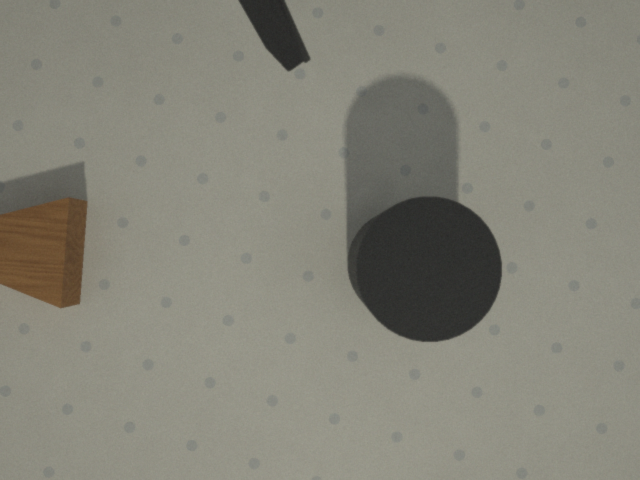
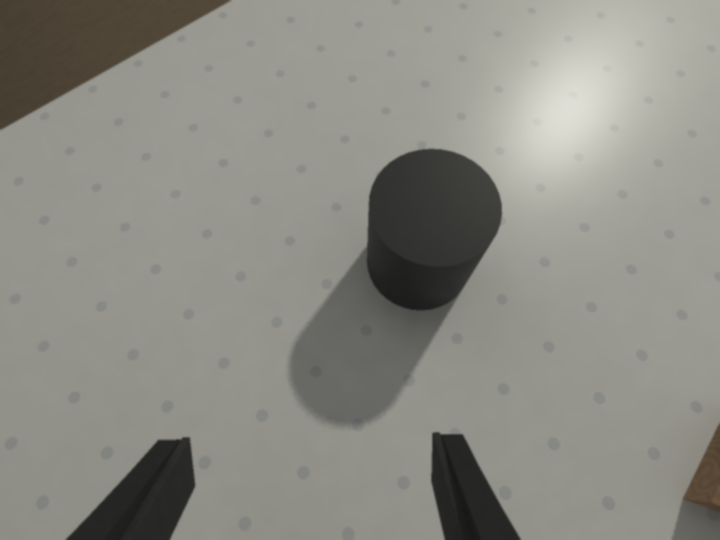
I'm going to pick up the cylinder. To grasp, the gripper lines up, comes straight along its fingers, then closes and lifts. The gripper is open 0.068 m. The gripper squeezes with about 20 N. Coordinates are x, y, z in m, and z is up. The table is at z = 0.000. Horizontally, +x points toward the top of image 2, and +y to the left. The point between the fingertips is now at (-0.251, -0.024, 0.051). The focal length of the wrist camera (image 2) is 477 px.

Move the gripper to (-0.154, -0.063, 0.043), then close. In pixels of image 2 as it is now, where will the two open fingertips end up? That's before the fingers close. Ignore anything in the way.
(335, 183) and (517, 180)

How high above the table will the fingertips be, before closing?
0.043 m

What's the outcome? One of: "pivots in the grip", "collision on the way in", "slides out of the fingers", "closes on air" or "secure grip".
secure grip

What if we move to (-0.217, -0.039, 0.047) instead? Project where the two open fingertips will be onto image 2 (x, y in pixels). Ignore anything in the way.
(255, 347) and (469, 343)

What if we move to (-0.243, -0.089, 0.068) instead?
(425, 432) and (687, 427)
